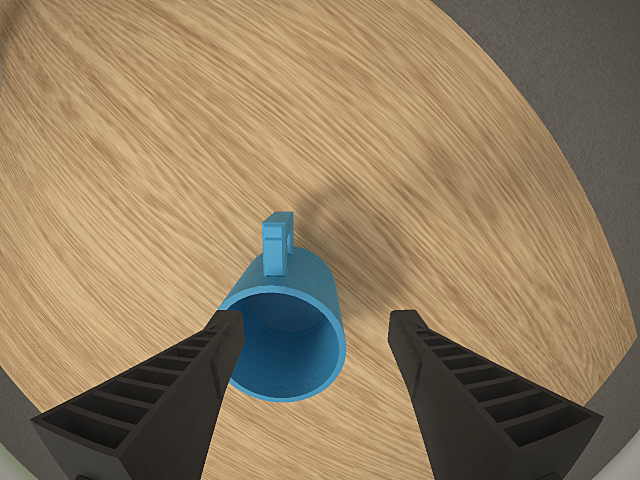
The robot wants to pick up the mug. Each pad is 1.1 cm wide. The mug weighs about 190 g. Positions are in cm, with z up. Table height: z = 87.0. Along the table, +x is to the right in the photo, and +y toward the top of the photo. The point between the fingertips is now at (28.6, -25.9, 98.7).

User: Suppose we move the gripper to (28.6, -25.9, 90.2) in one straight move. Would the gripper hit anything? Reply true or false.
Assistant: true

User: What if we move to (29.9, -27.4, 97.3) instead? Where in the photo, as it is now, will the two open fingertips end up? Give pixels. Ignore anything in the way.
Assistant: (282, 344) and (406, 341)

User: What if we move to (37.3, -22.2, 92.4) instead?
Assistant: (422, 210) and (500, 212)

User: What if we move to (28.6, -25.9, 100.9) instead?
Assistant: (229, 360) and (403, 359)

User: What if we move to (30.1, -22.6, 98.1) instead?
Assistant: (282, 237) and (429, 236)
